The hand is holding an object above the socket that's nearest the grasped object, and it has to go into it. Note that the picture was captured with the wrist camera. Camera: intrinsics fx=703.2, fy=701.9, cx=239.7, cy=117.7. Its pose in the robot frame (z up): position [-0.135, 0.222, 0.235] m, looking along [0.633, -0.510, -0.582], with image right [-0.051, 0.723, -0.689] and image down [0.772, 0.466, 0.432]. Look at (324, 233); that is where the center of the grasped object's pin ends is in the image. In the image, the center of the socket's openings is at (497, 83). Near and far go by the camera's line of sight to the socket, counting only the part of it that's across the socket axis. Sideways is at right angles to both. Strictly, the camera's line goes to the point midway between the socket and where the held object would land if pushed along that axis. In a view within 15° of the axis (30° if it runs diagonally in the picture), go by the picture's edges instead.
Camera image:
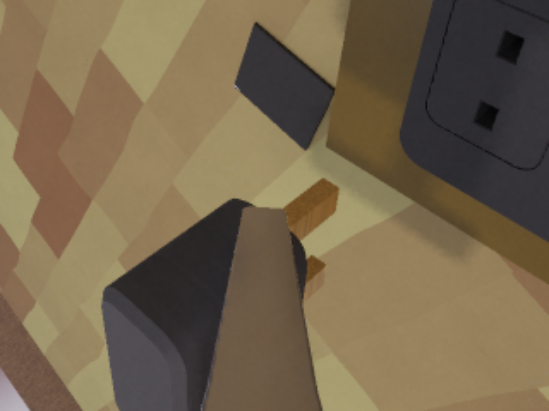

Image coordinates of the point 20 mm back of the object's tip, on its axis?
(256, 290)
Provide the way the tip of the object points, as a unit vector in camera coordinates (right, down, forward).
[0.69, -0.43, 0.58]
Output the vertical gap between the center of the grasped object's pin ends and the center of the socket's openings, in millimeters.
71.2
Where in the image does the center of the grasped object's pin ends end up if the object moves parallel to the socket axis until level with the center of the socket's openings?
(494, 88)
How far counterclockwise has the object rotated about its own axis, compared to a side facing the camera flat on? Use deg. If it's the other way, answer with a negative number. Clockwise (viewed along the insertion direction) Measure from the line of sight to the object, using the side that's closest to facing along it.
26
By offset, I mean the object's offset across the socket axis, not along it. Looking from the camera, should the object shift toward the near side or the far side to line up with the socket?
Near side
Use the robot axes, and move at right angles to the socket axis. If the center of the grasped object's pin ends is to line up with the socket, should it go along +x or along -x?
-x
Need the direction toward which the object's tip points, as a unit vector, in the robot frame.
[0.00, 0.01, -1.00]
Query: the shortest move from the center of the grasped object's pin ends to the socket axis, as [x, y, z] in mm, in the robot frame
[-1.8, 0.2, 0.0]
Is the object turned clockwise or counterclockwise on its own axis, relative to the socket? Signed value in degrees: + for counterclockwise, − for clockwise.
1
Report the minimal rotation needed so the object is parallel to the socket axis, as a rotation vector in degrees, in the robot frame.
[0, 0, 0]
